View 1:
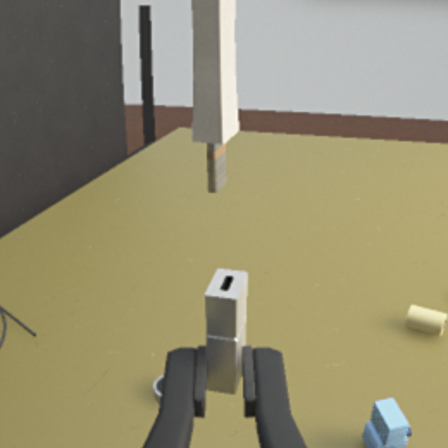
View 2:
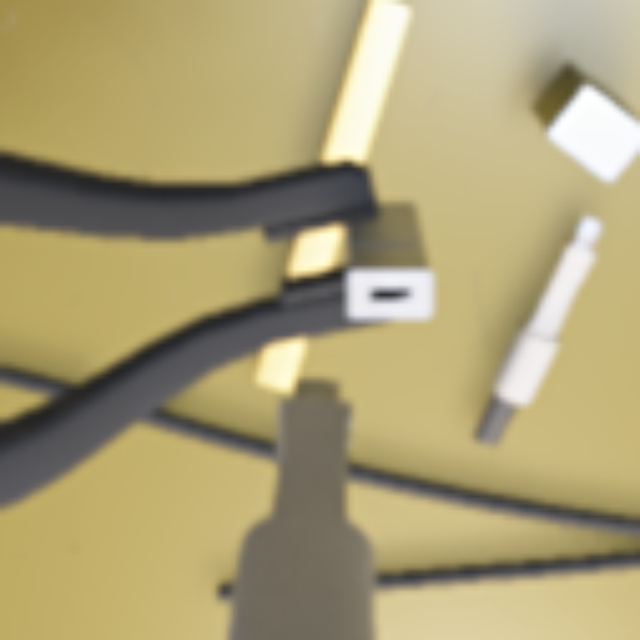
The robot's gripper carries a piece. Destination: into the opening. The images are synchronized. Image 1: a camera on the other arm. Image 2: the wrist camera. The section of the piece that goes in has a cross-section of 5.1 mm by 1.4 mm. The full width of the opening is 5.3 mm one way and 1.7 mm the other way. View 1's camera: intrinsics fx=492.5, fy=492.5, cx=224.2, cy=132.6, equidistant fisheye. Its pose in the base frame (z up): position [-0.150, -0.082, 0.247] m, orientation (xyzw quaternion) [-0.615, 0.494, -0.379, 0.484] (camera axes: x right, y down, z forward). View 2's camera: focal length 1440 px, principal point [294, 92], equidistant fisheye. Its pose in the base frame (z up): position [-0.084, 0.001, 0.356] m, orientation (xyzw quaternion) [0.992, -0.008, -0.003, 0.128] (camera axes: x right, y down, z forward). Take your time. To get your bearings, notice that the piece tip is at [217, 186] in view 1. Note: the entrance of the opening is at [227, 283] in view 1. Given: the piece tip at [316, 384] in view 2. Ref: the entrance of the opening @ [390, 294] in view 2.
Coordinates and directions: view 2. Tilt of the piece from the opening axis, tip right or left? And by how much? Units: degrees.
right, 2°
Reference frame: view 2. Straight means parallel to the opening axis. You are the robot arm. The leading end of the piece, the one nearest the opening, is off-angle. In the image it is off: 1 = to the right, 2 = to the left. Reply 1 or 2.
1
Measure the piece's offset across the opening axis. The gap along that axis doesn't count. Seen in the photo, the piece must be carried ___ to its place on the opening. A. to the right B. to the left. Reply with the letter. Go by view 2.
A
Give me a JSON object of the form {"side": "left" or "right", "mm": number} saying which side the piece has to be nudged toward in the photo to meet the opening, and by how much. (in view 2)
{"side": "right", "mm": 8.8}
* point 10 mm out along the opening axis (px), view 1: [227, 234]
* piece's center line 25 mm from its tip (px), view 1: [214, 14]
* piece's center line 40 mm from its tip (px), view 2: [303, 608]
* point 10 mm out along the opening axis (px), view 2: [395, 330]
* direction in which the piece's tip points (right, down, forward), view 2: [0.04, -0.26, 0.96]
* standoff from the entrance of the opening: 22.0 mm
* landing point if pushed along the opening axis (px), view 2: [315, 298]
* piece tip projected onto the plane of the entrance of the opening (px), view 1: [217, 310]
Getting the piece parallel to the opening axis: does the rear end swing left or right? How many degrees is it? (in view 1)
right, 1°
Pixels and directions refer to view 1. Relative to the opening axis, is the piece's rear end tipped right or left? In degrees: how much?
left, 1°
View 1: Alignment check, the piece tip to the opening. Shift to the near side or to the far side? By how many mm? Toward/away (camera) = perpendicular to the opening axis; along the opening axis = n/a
far side, 8.6 mm
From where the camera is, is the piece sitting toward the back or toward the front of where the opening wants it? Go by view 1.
front
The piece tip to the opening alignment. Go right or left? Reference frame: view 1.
right
